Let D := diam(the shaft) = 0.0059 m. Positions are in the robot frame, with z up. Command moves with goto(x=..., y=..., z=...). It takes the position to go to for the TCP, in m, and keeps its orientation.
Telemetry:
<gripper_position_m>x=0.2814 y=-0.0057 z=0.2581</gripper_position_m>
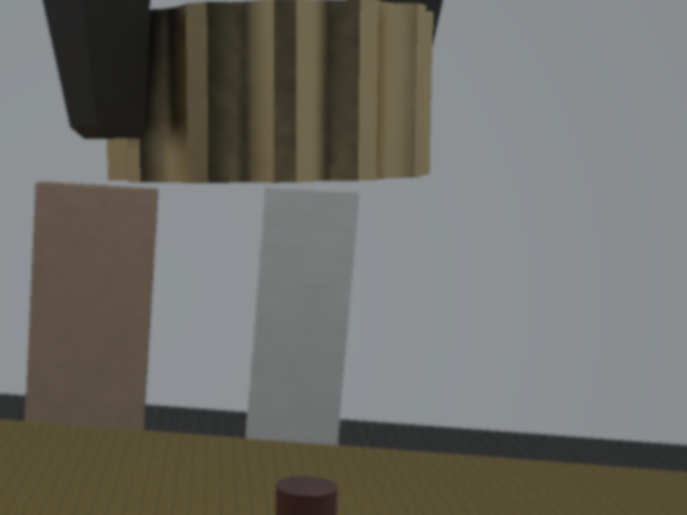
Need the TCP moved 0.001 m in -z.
goto(x=0.2814, y=-0.0057, z=0.2571)
